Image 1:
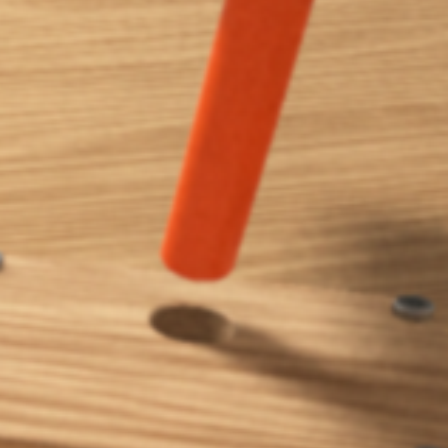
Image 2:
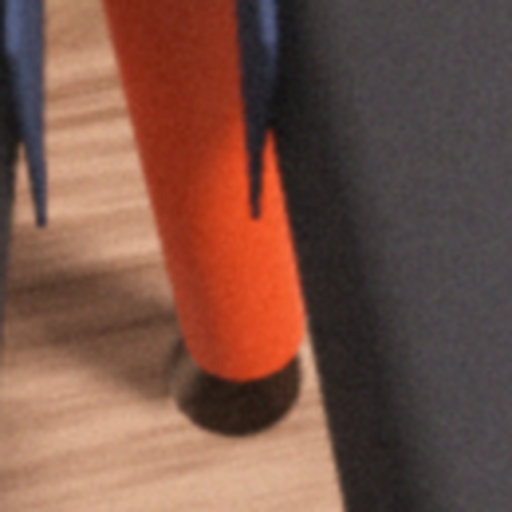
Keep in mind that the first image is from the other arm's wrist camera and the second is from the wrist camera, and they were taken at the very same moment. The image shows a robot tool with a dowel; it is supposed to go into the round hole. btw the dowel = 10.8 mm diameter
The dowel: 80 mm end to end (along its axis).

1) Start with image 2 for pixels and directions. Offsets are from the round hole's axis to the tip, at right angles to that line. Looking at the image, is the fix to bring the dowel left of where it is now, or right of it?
The fix is to bring it left.

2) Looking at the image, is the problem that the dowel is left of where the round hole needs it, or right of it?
It's right of it.

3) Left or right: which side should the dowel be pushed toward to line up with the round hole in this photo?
left

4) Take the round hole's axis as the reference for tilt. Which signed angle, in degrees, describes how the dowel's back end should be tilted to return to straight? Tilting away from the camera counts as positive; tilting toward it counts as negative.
-13°

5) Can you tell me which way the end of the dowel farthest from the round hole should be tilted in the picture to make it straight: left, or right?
Right

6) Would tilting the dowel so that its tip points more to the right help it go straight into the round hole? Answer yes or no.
no

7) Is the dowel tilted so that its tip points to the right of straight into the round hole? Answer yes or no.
yes

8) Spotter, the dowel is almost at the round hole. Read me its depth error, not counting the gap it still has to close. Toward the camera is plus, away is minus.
-0.7 mm

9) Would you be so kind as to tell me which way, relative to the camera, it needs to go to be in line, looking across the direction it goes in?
Toward the camera

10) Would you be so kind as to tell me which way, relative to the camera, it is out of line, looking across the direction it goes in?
Away from the camera
